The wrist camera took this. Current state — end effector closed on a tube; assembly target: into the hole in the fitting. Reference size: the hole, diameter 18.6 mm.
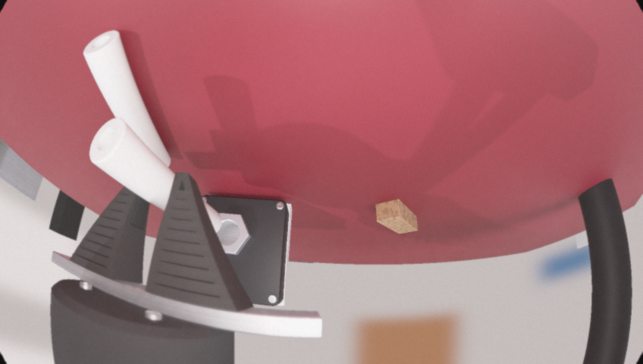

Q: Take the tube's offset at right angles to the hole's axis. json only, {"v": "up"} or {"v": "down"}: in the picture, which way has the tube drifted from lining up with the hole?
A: {"v": "down"}

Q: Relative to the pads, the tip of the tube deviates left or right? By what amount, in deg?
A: 1 degree left

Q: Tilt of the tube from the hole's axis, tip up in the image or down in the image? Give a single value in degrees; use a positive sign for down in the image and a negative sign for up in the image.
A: -2

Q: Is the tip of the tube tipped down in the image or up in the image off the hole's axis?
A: Up
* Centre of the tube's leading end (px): (210, 222)
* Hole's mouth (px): (227, 232)
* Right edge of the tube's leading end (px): (221, 223)
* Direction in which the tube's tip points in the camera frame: [-0.07, 0.41, 0.91]
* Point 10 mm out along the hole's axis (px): (222, 228)
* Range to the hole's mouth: 17.1 cm
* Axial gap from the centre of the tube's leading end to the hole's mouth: 32.1 mm
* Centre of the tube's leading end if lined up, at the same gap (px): (210, 219)
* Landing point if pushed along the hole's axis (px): (227, 234)
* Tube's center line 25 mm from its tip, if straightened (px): (191, 208)
